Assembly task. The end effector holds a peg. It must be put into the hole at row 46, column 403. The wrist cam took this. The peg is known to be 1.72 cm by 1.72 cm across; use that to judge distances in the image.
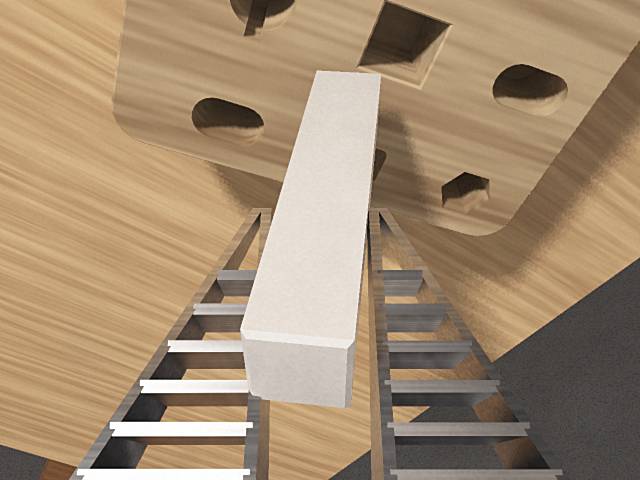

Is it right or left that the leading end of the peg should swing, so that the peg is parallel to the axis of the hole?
left
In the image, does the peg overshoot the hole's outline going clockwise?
No.
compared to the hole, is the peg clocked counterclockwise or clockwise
counterclockwise
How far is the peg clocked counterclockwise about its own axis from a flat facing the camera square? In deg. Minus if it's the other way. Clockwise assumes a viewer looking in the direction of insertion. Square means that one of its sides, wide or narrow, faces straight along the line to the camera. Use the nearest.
8
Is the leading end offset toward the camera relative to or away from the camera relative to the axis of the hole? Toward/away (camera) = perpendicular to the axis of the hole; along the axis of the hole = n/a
away
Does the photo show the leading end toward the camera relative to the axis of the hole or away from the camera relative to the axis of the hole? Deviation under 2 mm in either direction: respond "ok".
away
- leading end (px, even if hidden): (348, 100)
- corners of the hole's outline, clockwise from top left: (385, 2), (450, 25), (419, 87), (359, 66)
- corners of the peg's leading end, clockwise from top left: (320, 72), (377, 75), (374, 126), (320, 123)
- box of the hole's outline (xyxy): [359, 2, 450, 87]
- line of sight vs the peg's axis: 27 degrees
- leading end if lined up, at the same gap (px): (407, 62)
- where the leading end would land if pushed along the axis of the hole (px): (346, 83)
